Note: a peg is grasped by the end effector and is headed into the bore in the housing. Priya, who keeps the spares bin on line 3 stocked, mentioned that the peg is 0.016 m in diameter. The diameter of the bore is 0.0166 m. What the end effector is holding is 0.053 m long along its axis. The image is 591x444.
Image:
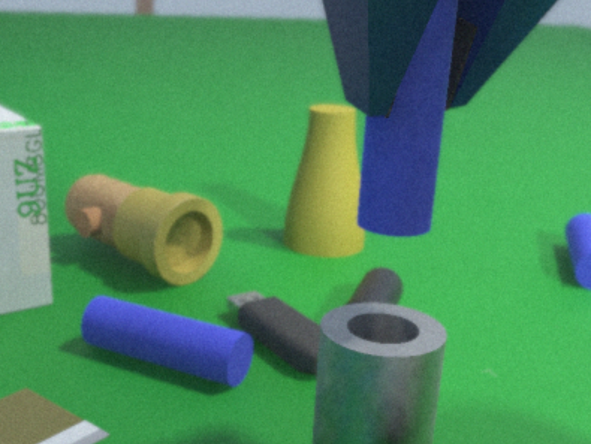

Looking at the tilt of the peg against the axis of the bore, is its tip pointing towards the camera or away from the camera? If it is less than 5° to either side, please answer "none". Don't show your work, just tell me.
none
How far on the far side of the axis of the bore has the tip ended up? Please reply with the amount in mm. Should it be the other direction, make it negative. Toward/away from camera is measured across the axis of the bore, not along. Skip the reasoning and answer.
0
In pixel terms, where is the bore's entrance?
[383, 327]
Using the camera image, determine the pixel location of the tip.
[393, 224]
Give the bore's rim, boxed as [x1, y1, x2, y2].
[346, 312, 419, 344]
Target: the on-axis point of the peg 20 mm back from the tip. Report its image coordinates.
[402, 133]
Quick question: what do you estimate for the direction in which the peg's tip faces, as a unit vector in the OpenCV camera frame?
[-0.03, 0.93, 0.37]
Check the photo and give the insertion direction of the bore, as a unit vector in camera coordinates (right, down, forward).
[-0.03, 0.93, 0.37]
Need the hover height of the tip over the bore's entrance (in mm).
25 mm
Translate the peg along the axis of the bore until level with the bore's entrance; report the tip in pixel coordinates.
[383, 327]
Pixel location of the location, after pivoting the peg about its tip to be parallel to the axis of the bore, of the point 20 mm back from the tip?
[402, 133]
